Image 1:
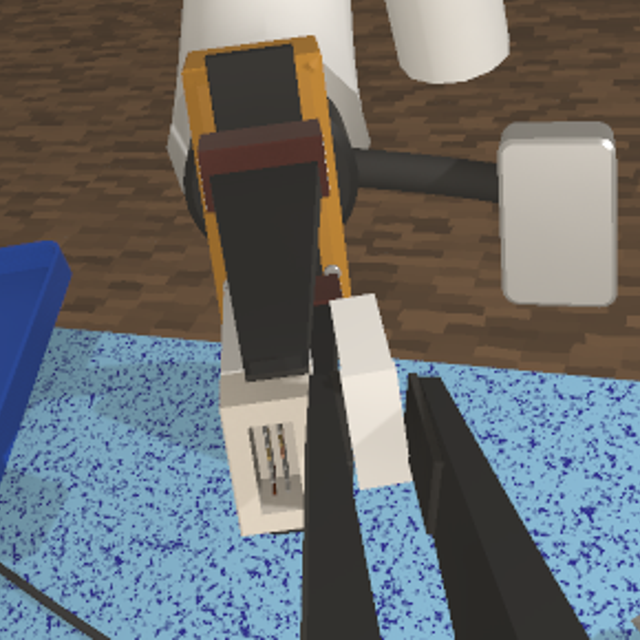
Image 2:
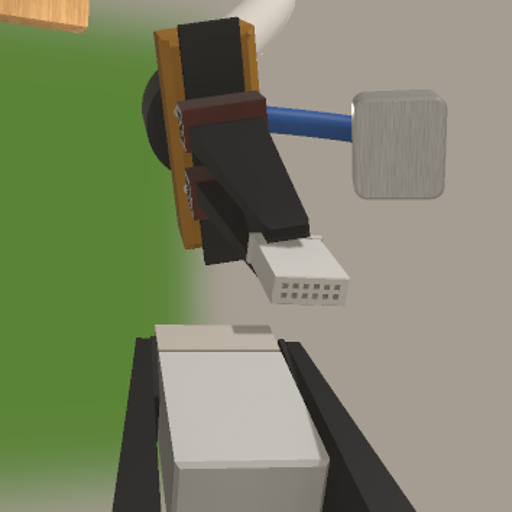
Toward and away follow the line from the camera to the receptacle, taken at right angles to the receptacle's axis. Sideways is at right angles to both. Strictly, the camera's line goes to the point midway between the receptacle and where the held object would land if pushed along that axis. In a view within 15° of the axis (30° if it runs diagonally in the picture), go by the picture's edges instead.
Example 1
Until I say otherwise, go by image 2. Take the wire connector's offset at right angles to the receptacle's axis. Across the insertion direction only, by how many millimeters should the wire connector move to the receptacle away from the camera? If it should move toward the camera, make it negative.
+5.3 mm
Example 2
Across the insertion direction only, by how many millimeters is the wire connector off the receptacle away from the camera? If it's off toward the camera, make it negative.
-5.3 mm
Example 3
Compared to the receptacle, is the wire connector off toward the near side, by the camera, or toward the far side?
Toward the near side, 5.3 mm.
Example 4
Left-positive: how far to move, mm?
27.9 mm
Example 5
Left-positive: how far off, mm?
-27.9 mm
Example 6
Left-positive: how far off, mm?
-27.9 mm
